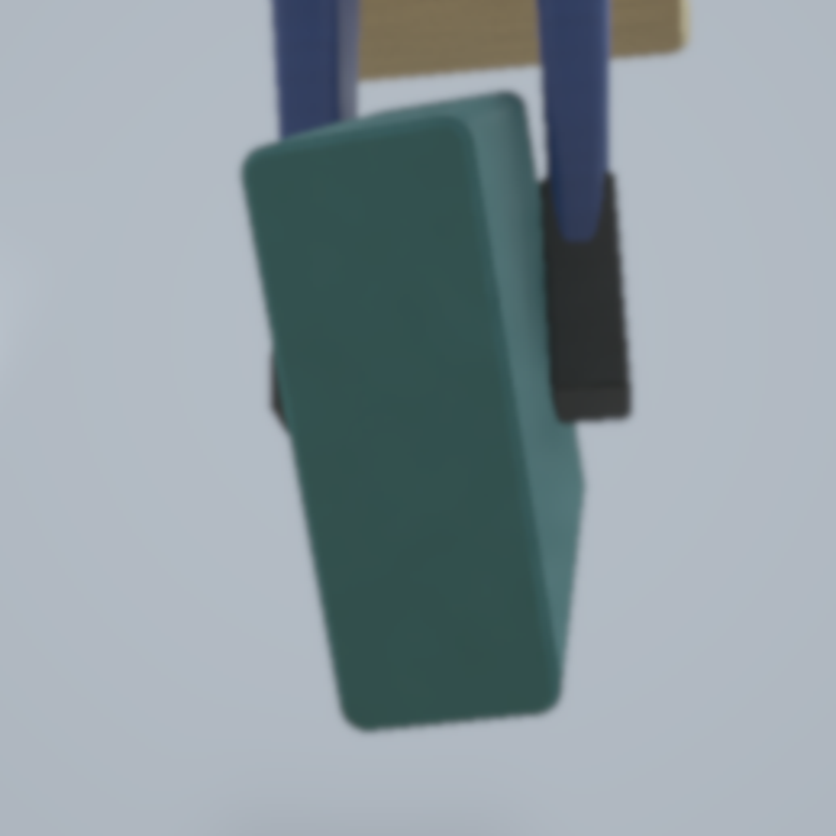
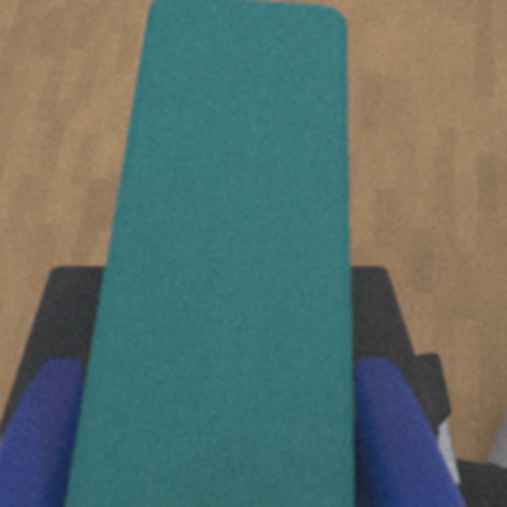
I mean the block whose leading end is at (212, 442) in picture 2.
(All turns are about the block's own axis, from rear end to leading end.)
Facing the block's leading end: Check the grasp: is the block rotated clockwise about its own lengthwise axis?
No
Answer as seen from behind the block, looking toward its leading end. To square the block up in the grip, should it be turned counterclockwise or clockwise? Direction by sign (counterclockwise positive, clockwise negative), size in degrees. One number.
4.4
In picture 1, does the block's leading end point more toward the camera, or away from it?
Toward
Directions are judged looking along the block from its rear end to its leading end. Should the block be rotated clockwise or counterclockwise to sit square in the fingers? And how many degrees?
Counterclockwise, 4.4 degrees
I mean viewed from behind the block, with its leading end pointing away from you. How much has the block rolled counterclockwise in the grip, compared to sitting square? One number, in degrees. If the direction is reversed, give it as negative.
-4.4
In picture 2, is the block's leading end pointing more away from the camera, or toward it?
Away
